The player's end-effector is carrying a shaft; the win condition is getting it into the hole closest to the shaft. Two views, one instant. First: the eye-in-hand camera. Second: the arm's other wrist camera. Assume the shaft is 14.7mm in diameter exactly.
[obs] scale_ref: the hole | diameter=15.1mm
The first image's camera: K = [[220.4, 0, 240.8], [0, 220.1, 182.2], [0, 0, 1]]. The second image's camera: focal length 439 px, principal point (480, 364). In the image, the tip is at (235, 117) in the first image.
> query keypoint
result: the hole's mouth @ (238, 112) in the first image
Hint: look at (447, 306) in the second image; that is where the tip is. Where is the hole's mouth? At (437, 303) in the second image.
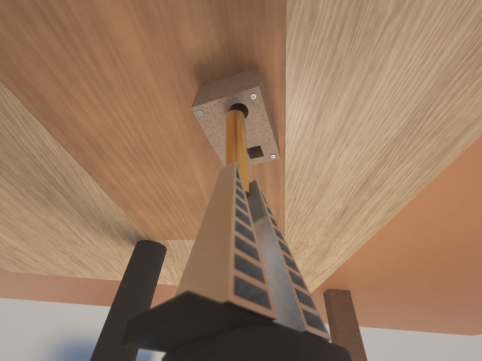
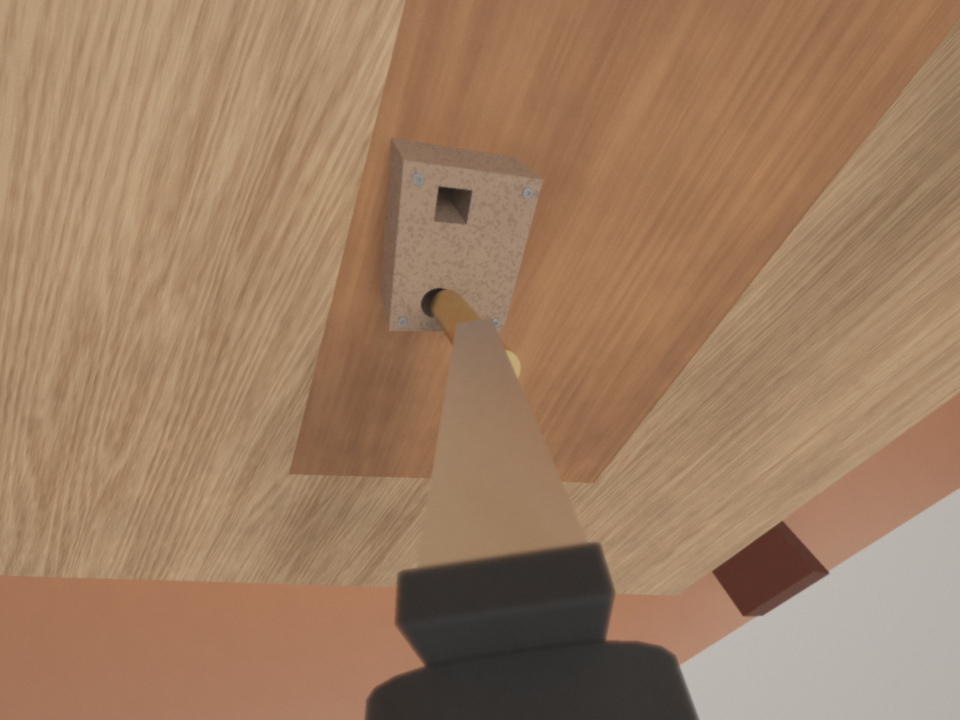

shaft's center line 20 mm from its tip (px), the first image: (235, 137)
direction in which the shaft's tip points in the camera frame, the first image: [-0.04, -0.87, 0.49]
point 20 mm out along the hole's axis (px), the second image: (448, 328)
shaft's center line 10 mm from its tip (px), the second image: (452, 313)
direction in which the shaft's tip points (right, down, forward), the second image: [-0.29, -0.41, 0.86]
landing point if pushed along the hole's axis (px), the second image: (445, 301)
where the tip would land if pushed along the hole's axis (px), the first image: (235, 114)
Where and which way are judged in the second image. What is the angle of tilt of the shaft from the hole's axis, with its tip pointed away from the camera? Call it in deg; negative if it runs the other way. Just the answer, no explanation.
+12
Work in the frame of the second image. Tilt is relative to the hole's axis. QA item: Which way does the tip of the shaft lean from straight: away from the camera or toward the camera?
The tip leans 12° away from the camera.
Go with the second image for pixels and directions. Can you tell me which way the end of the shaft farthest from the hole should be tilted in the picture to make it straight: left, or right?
Left
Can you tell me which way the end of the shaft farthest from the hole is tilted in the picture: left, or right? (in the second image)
Right
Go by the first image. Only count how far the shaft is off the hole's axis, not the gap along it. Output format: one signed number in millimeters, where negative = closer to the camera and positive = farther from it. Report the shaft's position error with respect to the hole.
2.4
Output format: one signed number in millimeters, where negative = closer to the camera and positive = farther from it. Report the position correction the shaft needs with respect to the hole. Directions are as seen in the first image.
-2.4
